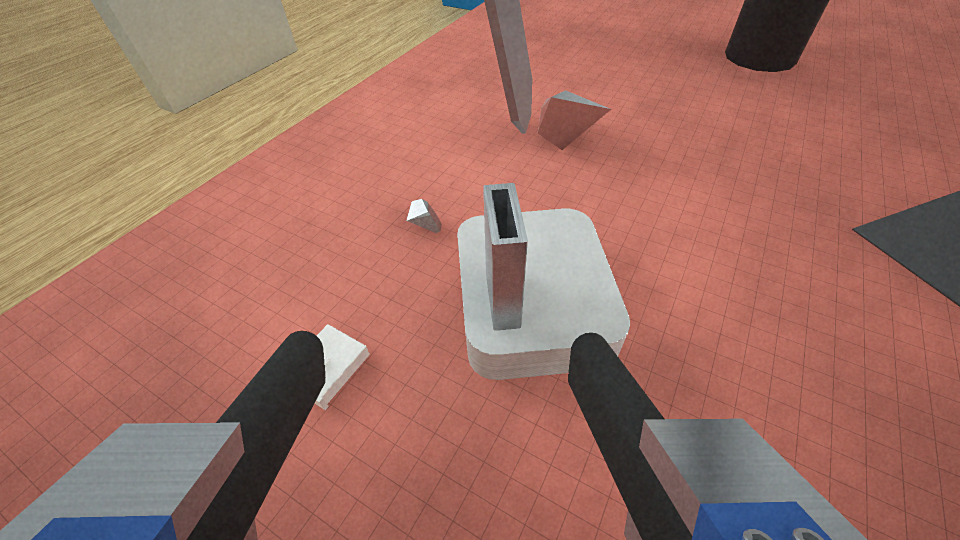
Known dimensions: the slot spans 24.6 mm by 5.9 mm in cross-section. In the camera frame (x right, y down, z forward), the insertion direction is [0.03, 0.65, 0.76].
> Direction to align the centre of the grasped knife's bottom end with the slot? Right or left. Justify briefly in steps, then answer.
Lower end at (526, 123), slot at (504, 211)
Gap along the axis ≈ 27.5 mm
Pushed straight in, it lands at (522, 196)
Its miss has a component of 18.0 px right
Scale that way ≈ 2.94 px/mm
Offset = 18.0 / 2.94 = 6.1 mm
Final answer: Left
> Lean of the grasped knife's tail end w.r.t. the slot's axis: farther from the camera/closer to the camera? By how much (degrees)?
3° closer
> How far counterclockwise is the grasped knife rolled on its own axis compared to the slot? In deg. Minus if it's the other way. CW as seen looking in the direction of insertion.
-20
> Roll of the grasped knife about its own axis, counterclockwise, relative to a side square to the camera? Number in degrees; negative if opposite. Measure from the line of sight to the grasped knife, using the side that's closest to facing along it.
-16
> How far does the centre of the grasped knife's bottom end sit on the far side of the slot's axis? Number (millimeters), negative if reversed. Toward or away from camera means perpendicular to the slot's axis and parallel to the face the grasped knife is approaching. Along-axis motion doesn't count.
8.2
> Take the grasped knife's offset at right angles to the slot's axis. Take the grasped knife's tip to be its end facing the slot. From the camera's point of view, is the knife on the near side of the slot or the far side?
The far side.
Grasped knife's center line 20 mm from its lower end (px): (514, 57)
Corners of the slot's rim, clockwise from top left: (491, 189), (507, 188), (518, 236), (499, 238)
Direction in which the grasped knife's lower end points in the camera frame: [0.25, 0.61, 0.75]
